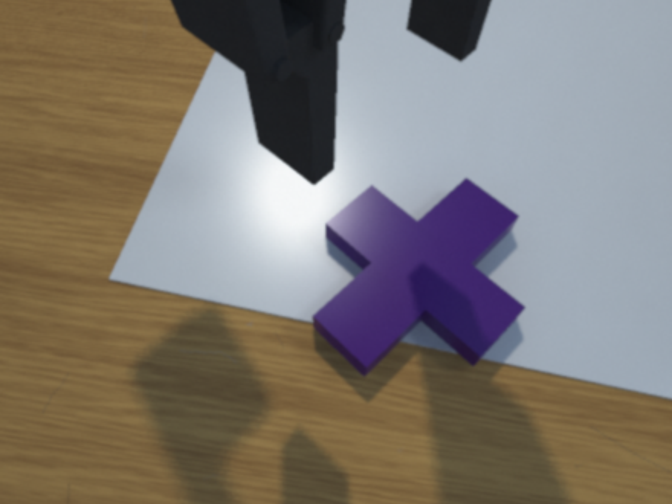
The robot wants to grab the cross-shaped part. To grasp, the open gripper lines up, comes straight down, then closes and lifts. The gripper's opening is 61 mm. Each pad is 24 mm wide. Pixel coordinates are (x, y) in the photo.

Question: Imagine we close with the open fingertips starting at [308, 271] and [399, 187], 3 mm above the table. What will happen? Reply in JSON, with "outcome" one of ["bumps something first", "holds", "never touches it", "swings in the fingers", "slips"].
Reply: {"outcome": "holds"}
